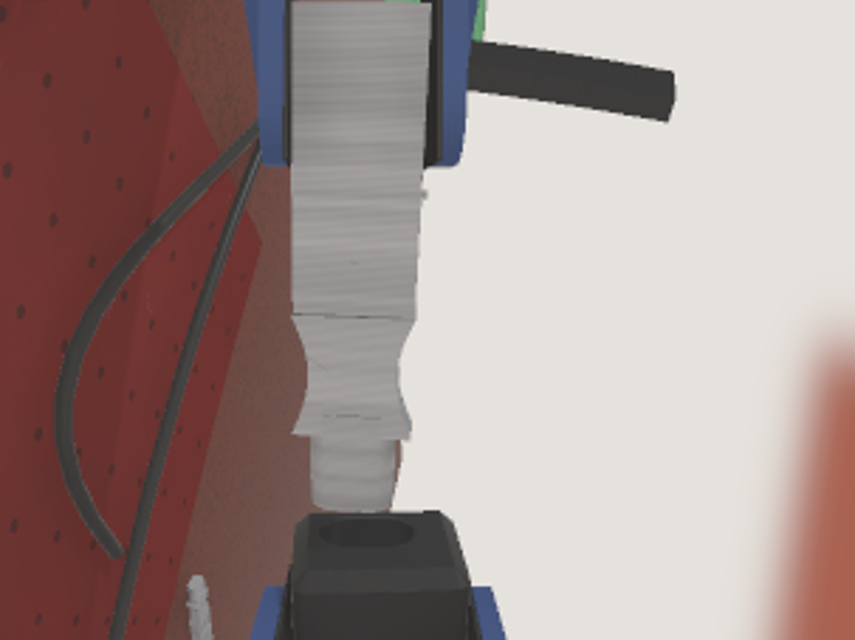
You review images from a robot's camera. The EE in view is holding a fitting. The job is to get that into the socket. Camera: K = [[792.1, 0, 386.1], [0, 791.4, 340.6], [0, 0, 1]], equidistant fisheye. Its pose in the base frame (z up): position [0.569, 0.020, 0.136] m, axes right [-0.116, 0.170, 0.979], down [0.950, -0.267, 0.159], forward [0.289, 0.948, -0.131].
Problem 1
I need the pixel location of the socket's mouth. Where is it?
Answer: [367, 530]
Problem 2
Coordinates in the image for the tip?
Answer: [352, 501]
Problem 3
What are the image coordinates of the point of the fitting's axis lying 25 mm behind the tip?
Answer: [354, 336]
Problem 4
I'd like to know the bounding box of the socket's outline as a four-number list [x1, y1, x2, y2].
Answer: [321, 516, 413, 546]
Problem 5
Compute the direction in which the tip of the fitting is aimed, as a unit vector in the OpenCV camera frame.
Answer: [-0.03, 0.96, 0.28]
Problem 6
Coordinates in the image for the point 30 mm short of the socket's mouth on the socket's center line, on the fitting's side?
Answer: [368, 334]
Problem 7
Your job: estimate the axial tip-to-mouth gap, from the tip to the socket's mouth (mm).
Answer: 5
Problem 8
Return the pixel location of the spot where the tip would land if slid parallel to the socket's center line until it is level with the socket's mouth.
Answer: [352, 527]
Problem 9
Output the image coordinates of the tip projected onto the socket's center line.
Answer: [367, 504]
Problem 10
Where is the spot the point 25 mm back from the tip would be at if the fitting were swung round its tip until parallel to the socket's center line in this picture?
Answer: [351, 336]
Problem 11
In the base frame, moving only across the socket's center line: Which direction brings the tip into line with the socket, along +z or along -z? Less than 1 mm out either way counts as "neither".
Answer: +z
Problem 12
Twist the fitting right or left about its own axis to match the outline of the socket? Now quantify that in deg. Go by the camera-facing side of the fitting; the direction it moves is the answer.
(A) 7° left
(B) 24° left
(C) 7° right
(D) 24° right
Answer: C
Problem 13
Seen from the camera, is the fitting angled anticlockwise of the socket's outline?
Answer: No
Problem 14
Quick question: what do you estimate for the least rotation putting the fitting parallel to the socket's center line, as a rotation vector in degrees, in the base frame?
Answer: [0, -1, 0]
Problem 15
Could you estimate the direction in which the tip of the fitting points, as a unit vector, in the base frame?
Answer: [1.00, 0.00, 0.09]
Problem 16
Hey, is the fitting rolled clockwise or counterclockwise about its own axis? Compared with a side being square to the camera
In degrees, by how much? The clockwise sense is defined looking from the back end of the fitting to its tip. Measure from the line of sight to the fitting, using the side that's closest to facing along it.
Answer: 5° clockwise
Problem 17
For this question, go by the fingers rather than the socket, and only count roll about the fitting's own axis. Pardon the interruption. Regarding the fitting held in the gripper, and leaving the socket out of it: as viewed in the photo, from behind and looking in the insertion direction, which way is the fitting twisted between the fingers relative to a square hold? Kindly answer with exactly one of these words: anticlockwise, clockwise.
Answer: clockwise
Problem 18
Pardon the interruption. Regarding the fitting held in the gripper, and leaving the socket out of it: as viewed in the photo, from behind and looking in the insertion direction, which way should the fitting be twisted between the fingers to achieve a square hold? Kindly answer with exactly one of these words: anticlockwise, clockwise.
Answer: anticlockwise
